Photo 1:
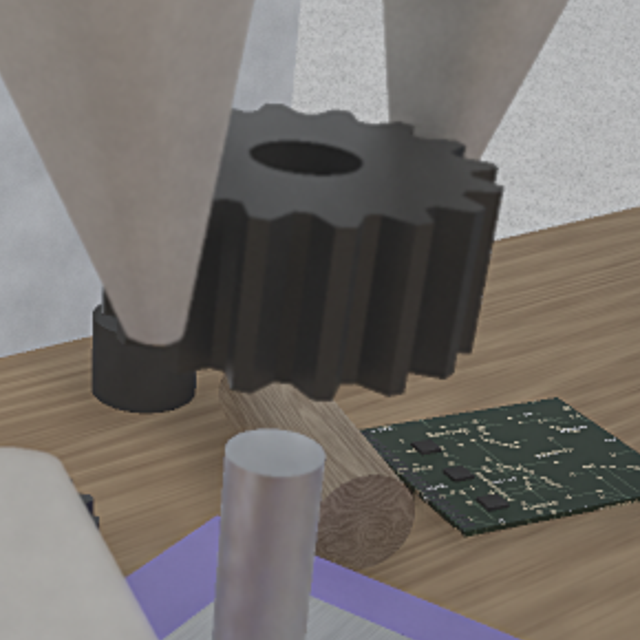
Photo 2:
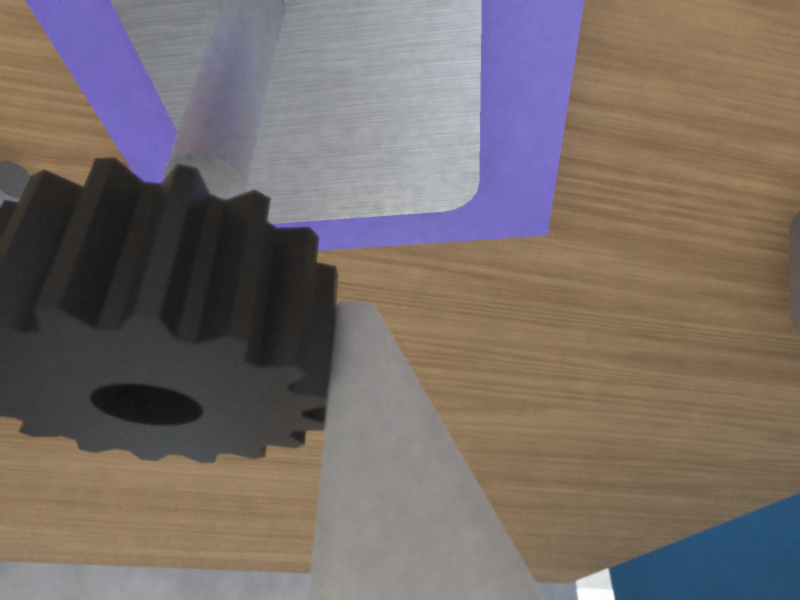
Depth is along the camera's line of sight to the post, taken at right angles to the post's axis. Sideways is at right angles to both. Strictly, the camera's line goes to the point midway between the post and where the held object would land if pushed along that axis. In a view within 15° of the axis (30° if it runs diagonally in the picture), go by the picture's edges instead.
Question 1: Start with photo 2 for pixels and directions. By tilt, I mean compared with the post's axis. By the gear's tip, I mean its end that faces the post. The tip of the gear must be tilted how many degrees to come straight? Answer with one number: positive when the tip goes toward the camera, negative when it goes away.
-2°
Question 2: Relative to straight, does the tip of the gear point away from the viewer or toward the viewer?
toward
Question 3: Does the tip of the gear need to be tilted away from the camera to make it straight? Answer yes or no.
yes
